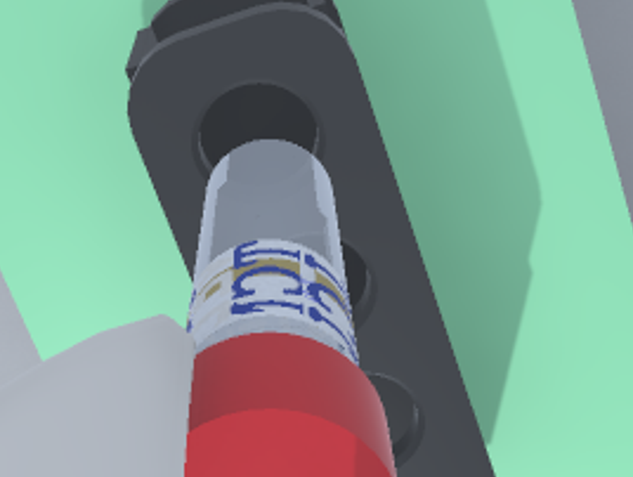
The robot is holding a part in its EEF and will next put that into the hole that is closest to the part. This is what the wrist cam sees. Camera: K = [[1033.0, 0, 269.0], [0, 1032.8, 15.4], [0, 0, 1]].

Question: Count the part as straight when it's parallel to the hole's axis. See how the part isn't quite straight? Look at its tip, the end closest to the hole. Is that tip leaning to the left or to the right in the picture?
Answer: Right
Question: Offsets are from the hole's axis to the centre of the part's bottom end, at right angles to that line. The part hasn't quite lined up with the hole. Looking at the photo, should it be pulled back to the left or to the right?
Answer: It should be pulled back to the left.
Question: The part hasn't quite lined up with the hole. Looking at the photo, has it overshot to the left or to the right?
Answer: It has overshot to the right.
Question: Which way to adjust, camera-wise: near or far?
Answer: Far.
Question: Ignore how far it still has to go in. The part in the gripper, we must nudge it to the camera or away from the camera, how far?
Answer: Away from the camera, 3.7 mm.
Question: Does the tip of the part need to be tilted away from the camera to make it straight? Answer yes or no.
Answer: no
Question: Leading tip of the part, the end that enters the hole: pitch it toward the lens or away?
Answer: Toward the lens
